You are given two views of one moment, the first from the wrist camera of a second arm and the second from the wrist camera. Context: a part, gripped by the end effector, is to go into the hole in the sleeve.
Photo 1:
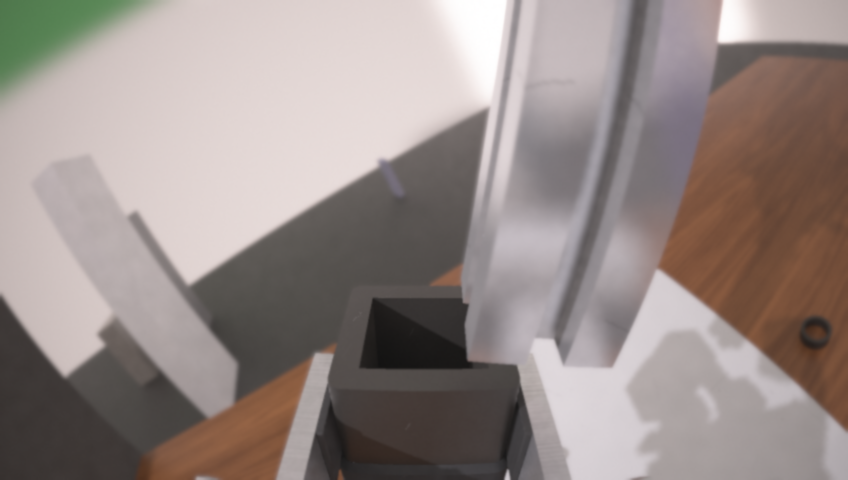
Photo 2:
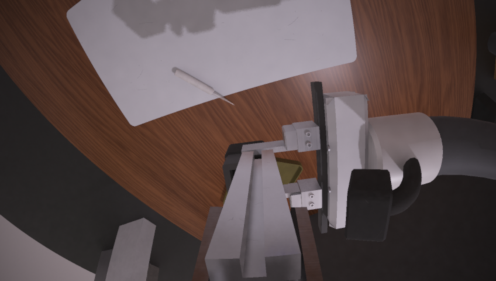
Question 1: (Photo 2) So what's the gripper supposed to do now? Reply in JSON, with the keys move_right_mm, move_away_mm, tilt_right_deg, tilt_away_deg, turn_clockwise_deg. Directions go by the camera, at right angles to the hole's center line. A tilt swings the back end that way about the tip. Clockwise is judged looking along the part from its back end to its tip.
{"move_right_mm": -8.2, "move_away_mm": 17.7, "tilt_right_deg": 1, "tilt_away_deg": 7, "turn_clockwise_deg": -2}
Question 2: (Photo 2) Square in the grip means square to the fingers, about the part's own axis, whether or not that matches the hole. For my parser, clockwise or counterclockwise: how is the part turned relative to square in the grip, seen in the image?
counterclockwise
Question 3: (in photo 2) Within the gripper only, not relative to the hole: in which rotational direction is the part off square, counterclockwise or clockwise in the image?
Counterclockwise
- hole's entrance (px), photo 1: (423, 329)
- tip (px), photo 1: (530, 319)
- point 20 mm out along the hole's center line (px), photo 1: (423, 228)
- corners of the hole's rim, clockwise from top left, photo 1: (372, 297), (475, 297), (489, 368), (358, 368)
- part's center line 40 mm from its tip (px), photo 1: (598, 32)
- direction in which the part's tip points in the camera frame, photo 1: [-0.11, 0.89, 0.44]
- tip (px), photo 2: (258, 165)
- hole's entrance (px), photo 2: (245, 181)
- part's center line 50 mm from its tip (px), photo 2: (258, 193)
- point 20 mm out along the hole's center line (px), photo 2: (244, 194)
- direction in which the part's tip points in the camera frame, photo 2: [0.05, -0.15, 0.99]
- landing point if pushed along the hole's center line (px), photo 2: (259, 159)
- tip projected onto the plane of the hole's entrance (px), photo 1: (520, 371)
